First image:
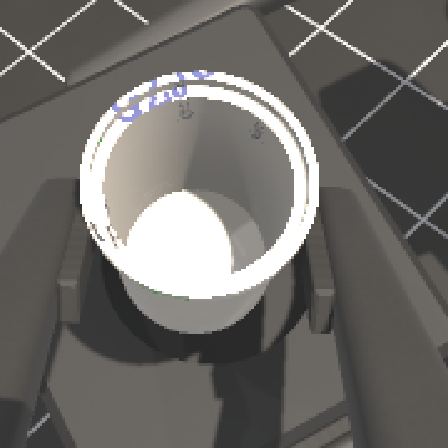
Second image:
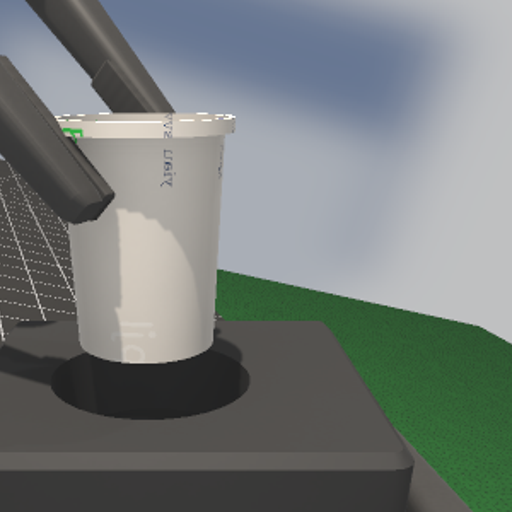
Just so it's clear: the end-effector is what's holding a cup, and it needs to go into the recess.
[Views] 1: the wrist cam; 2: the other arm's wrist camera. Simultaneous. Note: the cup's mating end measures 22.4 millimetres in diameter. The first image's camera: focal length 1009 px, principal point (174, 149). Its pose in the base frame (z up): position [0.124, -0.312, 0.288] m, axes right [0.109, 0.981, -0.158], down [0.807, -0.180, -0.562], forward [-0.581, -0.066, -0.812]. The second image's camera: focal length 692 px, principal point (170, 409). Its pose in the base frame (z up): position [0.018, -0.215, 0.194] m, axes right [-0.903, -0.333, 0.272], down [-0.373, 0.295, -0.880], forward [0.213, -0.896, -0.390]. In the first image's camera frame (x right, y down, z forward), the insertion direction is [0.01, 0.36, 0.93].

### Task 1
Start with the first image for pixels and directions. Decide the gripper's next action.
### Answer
It's lined up and straight, so guide it straight in.

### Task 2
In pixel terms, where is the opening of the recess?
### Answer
(209, 254)

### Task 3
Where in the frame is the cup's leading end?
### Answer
(195, 257)

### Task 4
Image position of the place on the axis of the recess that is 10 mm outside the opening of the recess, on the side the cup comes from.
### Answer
(211, 236)

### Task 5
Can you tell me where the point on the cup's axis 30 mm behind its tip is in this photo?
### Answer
(198, 192)

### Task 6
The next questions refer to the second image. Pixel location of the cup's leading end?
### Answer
(146, 339)

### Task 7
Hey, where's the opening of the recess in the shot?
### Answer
(150, 376)

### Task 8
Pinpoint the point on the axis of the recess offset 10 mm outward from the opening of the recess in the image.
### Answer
(149, 319)

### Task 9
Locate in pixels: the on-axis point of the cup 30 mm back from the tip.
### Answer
(142, 150)

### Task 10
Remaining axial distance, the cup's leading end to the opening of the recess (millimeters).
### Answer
5.6 mm

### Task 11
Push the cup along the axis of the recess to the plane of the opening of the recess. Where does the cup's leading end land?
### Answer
(147, 369)

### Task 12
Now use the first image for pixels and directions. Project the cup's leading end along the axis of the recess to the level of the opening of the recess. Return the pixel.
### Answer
(195, 267)

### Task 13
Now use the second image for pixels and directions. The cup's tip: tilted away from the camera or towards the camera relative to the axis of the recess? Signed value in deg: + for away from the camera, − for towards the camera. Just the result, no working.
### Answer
0
